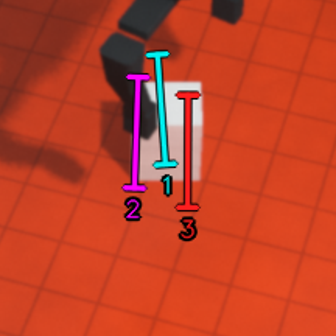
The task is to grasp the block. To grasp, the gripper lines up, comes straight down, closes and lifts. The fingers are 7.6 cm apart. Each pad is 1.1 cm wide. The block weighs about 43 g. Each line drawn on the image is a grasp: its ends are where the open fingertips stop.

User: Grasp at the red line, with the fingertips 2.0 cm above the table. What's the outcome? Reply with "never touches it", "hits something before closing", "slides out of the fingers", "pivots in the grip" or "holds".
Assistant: holds
